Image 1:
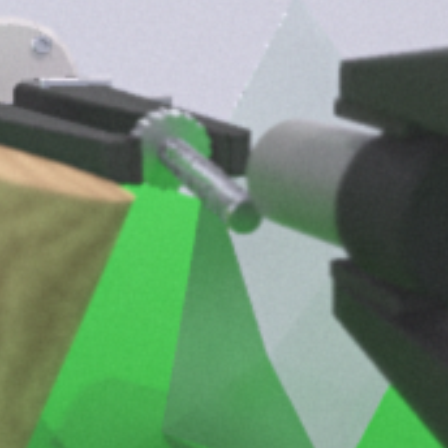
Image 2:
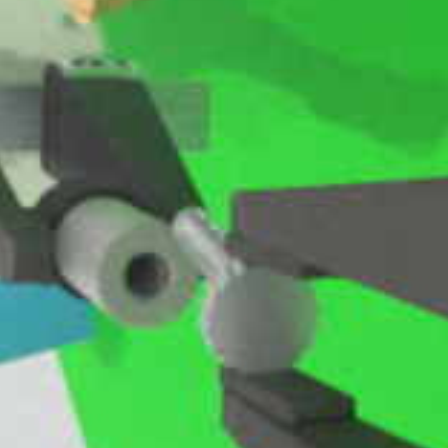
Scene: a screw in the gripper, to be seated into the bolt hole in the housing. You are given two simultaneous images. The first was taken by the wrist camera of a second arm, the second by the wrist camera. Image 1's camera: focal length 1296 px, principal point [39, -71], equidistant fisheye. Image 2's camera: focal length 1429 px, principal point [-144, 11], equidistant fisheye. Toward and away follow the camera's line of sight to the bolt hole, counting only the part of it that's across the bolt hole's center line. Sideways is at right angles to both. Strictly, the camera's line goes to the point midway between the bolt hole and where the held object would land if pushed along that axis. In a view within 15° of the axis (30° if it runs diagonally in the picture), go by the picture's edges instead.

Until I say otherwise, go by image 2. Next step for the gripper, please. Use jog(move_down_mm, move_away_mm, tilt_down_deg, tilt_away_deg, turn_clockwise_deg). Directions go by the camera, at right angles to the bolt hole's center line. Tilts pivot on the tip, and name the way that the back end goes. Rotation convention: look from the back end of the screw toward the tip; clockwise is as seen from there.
jog(8.1, -1.6, -9, 2, 0)

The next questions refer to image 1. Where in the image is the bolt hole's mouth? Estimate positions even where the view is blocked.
[293, 172]

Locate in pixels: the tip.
[246, 217]

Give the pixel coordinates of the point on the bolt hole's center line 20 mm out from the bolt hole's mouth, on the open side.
[226, 152]

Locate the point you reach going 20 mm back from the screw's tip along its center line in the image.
[199, 176]

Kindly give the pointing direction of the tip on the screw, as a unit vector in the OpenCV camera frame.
[0.17, 0.07, -0.98]

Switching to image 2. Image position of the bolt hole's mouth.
[149, 276]

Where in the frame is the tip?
[192, 225]

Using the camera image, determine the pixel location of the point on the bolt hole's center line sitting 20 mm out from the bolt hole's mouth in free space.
[198, 307]

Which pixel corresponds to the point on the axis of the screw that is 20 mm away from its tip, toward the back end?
[227, 271]

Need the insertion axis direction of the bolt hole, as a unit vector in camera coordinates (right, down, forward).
[-0.07, 0.00, 1.00]

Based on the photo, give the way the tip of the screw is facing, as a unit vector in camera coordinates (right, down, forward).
[0.03, -0.11, 0.99]

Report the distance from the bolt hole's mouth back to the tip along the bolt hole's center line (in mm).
0.5

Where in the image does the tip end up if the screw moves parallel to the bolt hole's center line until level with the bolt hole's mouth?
[191, 225]

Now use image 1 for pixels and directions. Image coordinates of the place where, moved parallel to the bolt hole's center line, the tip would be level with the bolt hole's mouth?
[247, 217]
